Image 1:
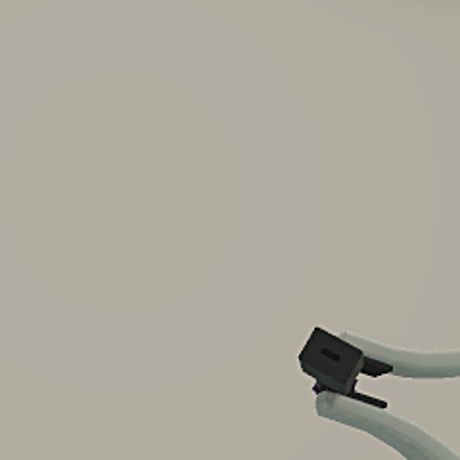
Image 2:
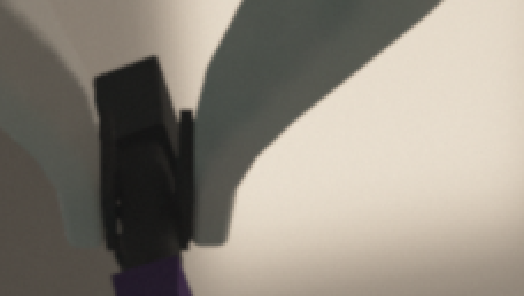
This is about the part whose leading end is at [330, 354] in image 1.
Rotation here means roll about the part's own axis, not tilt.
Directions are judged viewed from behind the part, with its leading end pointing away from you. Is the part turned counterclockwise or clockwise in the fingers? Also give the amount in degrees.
counterclockwise, 18 degrees

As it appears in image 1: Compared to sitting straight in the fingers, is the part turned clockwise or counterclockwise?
clockwise
